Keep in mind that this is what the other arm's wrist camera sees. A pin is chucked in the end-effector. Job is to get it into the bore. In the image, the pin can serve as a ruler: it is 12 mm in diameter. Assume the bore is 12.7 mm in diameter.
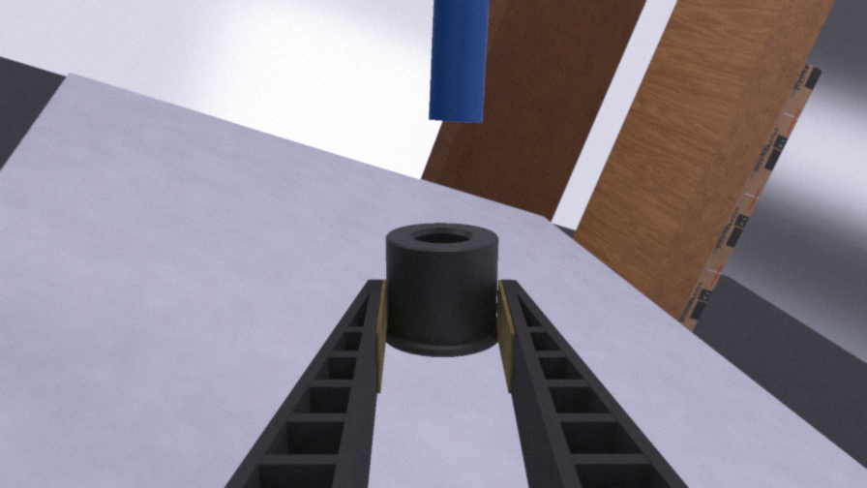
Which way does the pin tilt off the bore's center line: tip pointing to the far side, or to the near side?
near side

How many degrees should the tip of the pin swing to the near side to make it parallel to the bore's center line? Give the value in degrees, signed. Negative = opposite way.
-6.2

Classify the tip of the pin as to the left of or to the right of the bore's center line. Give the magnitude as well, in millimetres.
right, 2.7 mm

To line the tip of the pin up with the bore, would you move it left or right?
left

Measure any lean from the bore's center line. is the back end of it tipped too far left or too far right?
right

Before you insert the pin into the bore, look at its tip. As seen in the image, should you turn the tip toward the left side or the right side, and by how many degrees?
The right side, 2.3 degrees
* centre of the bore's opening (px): (442, 235)
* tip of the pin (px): (455, 121)
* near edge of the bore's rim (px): (441, 242)
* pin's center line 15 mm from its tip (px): (458, 51)
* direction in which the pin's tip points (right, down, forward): [-0.05, 0.99, 0.15]
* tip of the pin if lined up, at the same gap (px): (443, 121)
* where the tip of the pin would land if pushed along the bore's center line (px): (453, 235)
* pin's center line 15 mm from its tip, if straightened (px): (456, 51)
